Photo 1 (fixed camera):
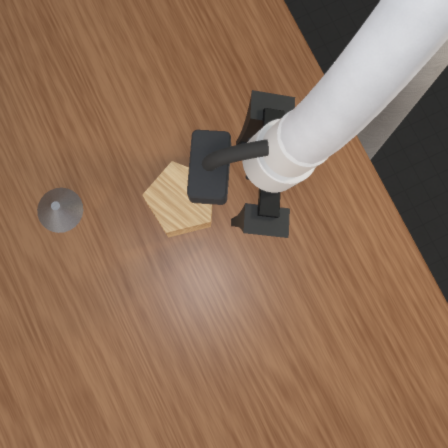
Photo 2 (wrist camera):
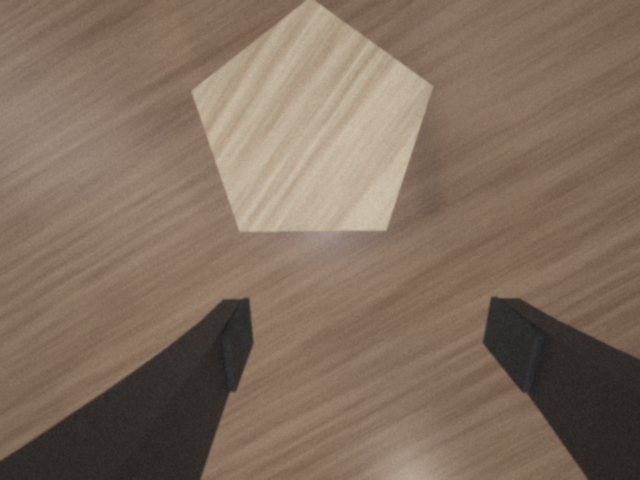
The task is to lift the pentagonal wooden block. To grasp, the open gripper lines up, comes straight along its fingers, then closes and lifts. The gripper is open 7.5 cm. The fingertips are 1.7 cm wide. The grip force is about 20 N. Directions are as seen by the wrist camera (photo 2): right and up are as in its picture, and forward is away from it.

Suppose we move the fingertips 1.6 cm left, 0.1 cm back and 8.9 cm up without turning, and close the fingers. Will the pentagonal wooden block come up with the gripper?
No.

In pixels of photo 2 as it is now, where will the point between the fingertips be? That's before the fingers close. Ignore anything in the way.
[317, 42]
